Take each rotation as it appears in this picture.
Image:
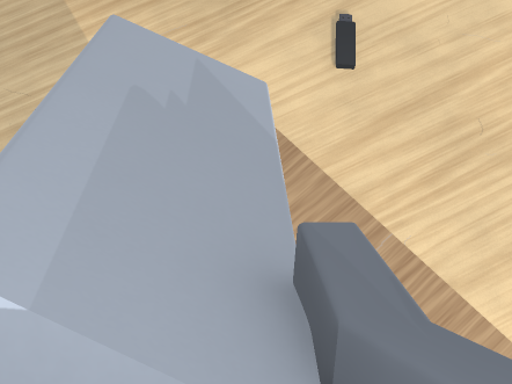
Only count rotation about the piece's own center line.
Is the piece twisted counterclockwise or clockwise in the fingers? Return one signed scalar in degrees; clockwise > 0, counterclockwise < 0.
23.0
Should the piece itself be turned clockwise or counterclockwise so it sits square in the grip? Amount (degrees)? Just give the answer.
Counterclockwise, 23.0°
